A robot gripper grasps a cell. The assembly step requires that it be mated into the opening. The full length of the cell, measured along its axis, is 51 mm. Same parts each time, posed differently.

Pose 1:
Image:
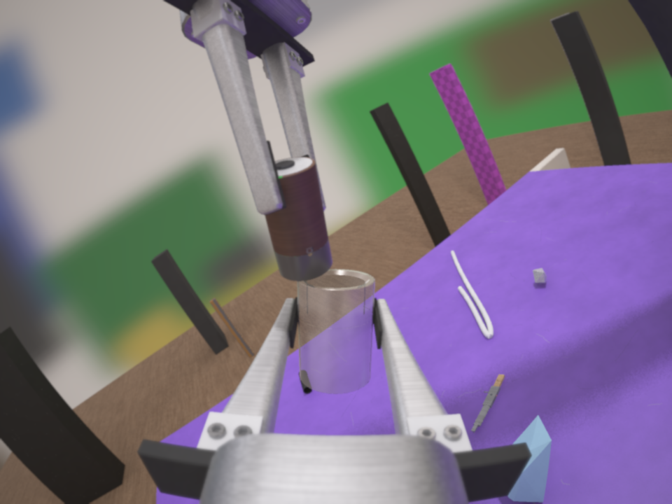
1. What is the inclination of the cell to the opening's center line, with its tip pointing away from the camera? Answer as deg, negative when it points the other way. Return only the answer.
20
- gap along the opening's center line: 5 mm

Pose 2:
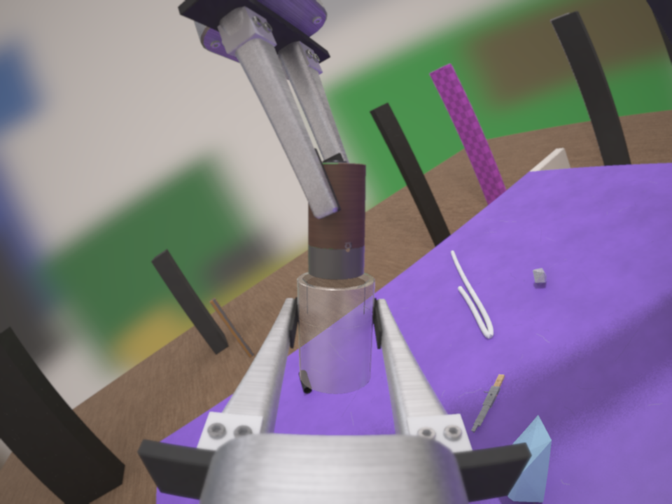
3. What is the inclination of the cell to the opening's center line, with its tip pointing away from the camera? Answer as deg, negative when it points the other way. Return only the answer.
0
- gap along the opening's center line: 3 mm
